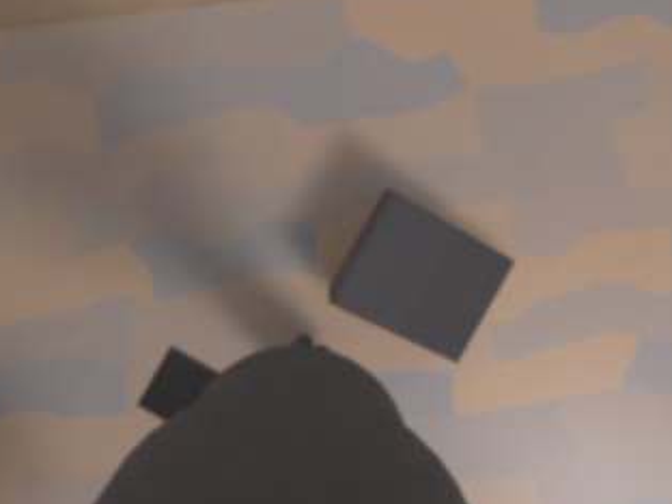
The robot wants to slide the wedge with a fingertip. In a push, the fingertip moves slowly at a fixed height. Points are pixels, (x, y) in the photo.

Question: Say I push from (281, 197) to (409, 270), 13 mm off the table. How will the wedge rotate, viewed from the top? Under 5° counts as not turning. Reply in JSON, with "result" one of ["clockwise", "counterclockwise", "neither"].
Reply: {"result": "neither"}
